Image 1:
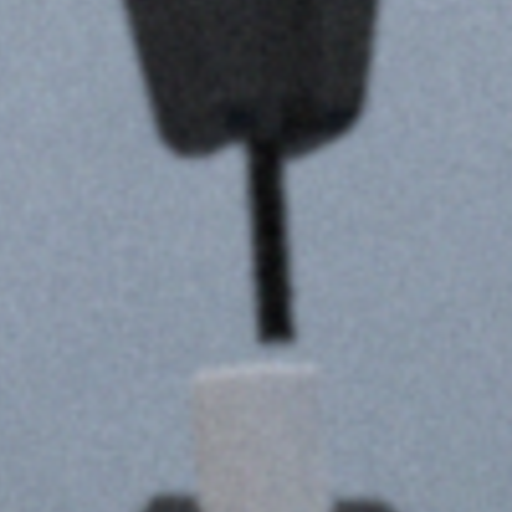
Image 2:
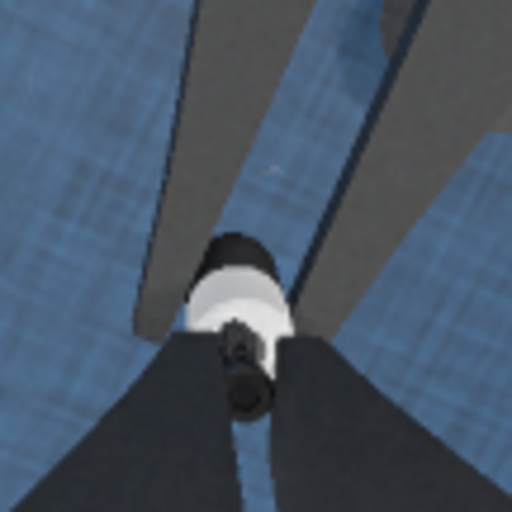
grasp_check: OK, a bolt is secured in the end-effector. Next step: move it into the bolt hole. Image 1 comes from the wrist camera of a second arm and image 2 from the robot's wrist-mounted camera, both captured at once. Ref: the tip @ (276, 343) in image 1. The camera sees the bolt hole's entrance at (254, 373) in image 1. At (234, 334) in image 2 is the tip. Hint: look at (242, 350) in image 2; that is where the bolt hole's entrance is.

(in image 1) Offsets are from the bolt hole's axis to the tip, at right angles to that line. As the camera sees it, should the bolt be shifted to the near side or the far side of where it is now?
the far side

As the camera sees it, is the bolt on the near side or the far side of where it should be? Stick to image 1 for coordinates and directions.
the near side

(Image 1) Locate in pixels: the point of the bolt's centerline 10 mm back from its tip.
(267, 201)

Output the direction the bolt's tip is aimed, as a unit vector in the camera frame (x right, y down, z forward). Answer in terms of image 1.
[0.06, 1.00, -0.05]

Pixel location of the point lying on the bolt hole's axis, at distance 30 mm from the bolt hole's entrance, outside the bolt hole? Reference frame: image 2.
(263, 474)

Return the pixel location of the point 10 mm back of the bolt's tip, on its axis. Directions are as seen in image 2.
(240, 370)

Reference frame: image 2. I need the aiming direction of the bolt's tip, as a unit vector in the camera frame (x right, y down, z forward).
[0.03, -0.27, 0.96]

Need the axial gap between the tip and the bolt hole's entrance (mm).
1.8

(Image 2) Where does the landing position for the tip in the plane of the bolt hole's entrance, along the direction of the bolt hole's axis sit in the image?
(233, 328)

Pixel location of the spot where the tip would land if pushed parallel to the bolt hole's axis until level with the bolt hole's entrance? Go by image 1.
(278, 369)
